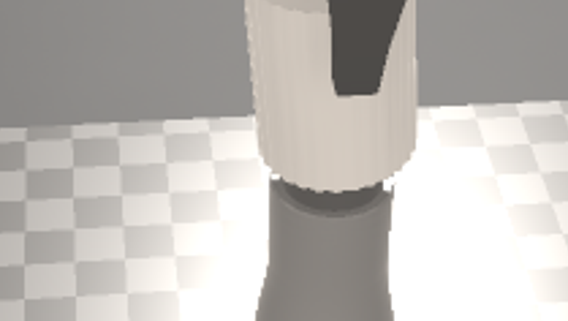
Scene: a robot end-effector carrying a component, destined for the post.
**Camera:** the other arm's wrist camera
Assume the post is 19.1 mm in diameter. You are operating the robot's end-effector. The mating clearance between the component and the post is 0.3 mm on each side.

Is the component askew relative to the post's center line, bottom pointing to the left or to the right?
right
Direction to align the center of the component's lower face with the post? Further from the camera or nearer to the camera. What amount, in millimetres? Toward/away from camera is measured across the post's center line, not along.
further, 0.8 mm
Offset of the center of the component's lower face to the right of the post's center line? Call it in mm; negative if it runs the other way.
0.5
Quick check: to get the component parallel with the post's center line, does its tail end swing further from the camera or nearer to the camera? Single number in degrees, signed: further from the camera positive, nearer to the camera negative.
2
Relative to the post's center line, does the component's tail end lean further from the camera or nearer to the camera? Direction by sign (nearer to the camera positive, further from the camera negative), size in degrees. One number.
2
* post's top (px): (332, 178)
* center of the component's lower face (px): (337, 139)
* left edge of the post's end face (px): (269, 174)
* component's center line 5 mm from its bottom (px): (336, 113)
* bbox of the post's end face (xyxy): [269, 139, 394, 219]
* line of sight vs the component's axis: 50°
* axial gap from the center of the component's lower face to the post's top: 8.1 mm
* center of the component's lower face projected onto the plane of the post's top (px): (335, 181)
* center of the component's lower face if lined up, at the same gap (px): (334, 136)
